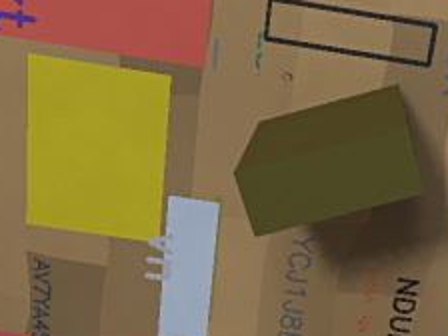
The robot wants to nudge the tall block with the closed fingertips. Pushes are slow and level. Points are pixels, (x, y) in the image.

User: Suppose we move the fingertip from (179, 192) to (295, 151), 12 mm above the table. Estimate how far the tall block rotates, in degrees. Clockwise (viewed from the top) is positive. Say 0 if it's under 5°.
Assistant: 0
